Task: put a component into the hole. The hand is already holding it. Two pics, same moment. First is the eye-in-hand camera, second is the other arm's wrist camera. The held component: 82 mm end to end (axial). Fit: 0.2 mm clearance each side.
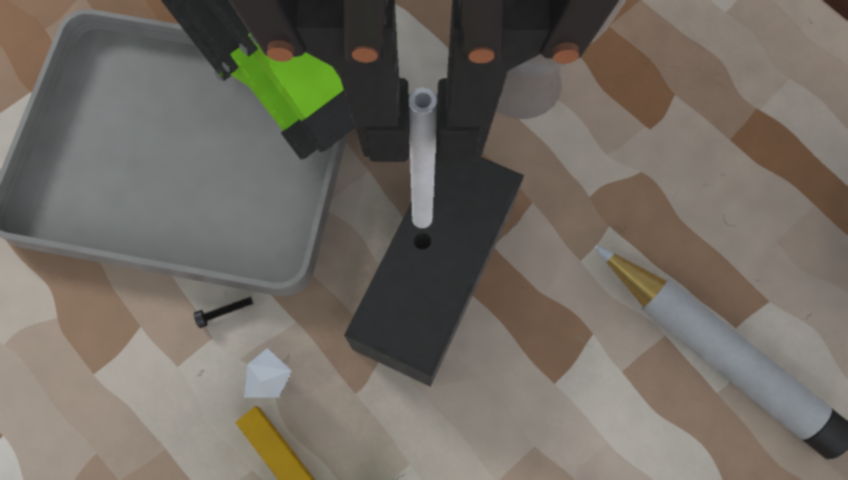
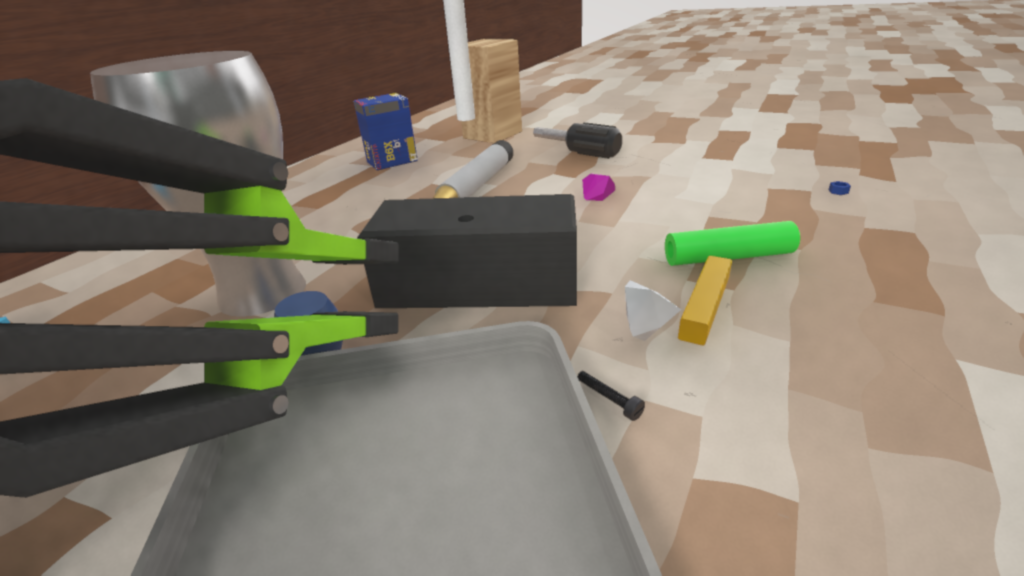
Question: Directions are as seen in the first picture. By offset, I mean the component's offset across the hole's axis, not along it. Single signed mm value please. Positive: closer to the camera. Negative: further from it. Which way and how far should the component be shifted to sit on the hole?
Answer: -5
